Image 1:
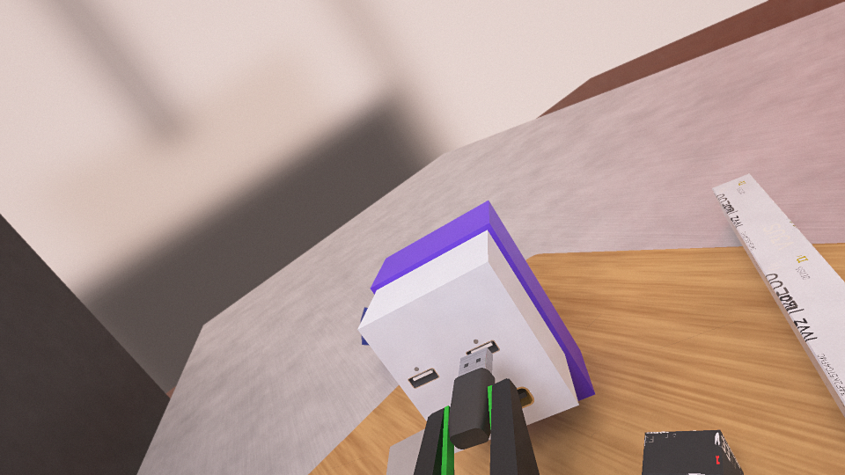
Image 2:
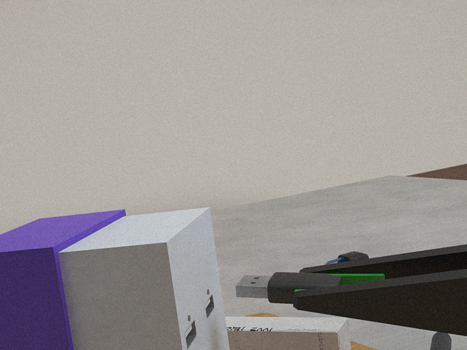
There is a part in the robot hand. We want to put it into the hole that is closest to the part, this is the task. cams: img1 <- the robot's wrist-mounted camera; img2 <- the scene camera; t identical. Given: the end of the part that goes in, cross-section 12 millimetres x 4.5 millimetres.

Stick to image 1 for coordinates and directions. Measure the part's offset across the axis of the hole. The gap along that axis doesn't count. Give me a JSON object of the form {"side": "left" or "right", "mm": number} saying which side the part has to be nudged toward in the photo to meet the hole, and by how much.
{"side": "right", "mm": 2.3}

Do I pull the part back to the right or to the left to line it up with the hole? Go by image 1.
right

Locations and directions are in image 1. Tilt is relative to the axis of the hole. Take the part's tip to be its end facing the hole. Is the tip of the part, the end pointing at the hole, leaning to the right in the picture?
Yes

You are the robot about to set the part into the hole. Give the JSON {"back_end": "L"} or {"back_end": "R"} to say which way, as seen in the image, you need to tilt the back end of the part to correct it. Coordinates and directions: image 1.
{"back_end": "R"}

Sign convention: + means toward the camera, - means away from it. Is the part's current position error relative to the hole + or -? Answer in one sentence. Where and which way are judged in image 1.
The error is +.

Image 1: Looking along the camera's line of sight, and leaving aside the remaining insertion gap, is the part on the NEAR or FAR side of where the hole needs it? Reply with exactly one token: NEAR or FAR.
NEAR

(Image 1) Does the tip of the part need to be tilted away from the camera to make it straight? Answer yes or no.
yes

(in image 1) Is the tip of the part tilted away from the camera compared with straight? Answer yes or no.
no
